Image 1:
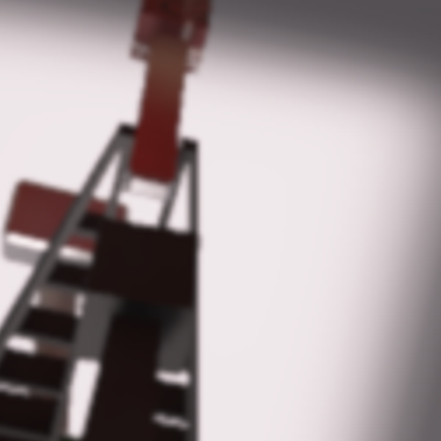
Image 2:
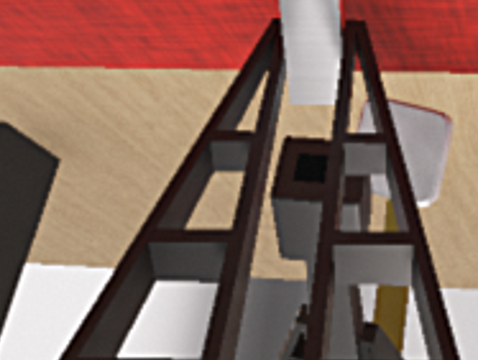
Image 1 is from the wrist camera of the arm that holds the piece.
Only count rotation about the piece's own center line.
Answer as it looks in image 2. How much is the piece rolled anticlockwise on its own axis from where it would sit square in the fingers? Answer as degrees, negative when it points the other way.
+9
